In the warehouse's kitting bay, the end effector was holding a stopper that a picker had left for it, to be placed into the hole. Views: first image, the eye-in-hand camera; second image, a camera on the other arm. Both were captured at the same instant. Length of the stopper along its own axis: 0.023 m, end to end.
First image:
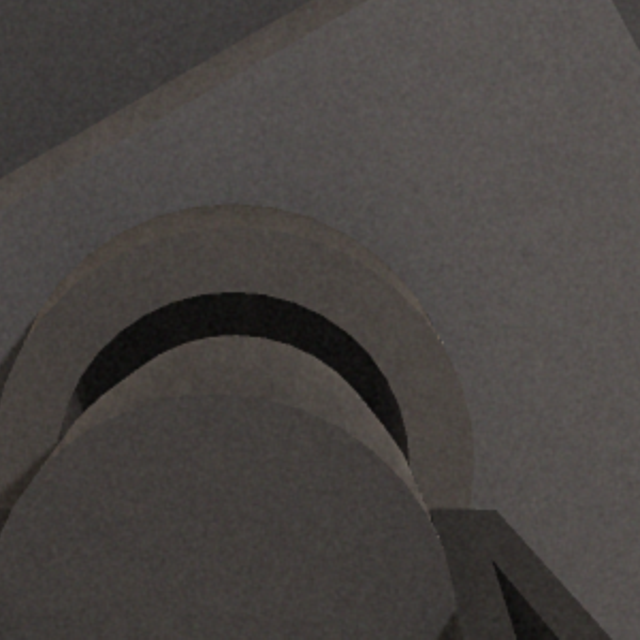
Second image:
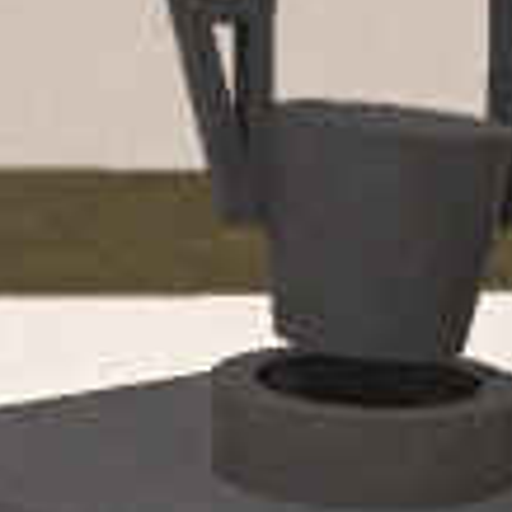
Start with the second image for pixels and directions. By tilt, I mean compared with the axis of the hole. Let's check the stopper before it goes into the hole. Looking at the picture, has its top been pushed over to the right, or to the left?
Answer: Right
